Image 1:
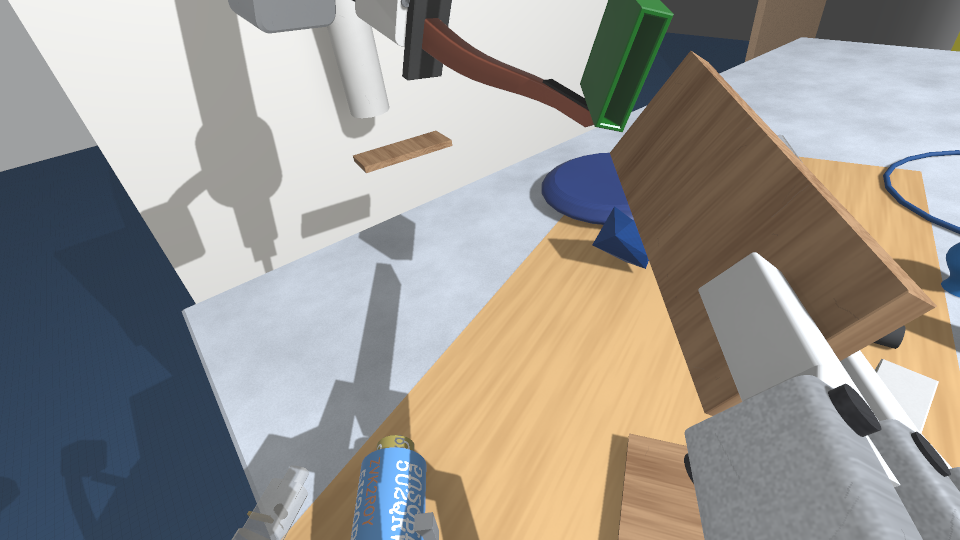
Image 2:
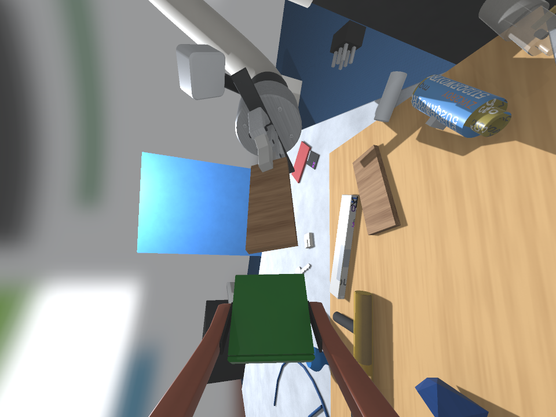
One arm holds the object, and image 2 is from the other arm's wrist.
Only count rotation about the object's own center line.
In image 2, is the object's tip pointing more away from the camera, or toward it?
Toward

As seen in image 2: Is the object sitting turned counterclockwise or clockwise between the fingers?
Clockwise
